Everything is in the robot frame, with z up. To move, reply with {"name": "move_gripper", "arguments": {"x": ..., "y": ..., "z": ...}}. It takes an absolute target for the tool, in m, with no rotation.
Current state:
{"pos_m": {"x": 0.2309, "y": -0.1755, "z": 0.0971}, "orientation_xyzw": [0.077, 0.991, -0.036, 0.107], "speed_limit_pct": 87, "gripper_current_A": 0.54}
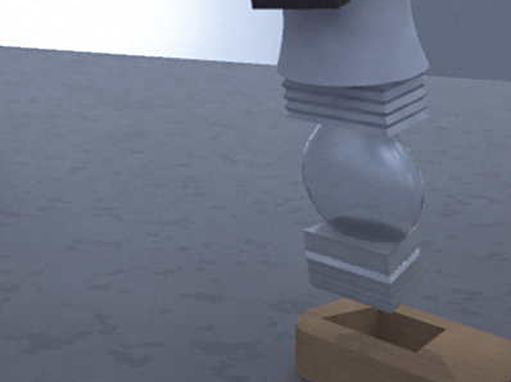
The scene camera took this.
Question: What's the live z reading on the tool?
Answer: 0.0971
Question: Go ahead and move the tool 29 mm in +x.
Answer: {"name": "move_gripper", "arguments": {"x": 0.2599, "y": -0.1755, "z": 0.0971}}
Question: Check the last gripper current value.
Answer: 0.54 A
